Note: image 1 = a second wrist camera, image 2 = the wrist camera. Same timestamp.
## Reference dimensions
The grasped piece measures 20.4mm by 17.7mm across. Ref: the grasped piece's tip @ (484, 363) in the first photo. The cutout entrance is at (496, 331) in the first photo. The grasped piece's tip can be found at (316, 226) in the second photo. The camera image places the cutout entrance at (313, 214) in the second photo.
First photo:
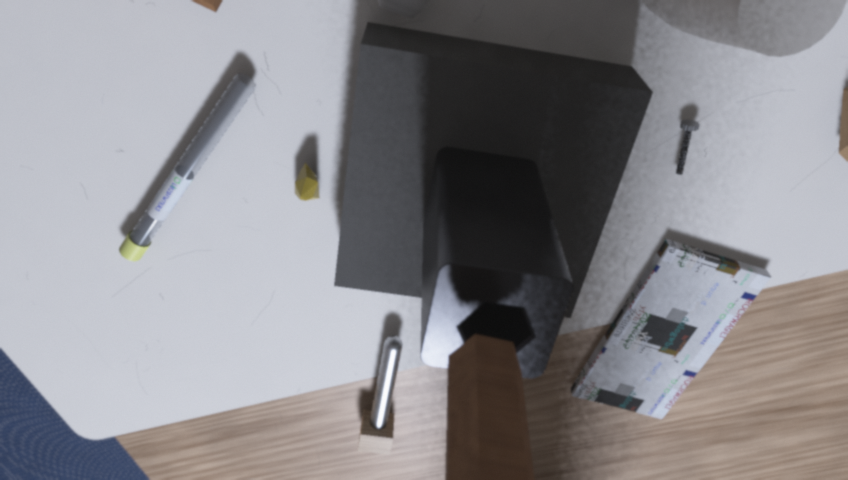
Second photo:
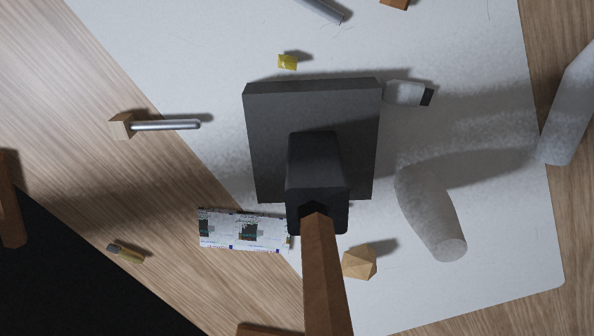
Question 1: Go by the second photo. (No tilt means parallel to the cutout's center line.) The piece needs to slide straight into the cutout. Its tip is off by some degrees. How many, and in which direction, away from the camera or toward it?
2 degrees, away from the camera.
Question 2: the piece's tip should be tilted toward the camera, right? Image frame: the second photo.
yes
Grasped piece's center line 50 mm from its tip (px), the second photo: (324, 303)
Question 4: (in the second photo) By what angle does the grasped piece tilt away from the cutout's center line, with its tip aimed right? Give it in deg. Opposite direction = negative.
-2
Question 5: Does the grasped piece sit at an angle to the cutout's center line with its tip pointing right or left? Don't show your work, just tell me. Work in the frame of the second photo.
Left
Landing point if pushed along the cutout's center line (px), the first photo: (481, 326)
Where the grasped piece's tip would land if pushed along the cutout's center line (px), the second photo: (314, 208)
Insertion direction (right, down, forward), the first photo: [0.01, -0.54, 0.84]
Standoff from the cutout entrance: 15.2 mm
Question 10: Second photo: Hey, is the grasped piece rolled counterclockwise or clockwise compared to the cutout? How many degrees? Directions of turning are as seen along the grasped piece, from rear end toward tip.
Clockwise, 4°
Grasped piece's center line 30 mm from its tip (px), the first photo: (489, 450)
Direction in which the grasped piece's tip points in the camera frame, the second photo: [-0.02, -0.50, 0.87]
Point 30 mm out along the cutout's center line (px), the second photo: (315, 251)
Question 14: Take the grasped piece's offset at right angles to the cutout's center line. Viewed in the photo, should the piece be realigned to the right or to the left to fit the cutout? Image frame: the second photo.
Left
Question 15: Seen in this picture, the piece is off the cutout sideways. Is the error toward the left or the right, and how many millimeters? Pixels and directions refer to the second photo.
Toward the right, 1.3 mm
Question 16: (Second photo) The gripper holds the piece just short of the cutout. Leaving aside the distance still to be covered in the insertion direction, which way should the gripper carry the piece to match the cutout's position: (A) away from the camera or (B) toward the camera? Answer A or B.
A
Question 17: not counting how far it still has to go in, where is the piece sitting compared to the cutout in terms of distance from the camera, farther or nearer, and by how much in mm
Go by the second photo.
nearer, 4.6 mm
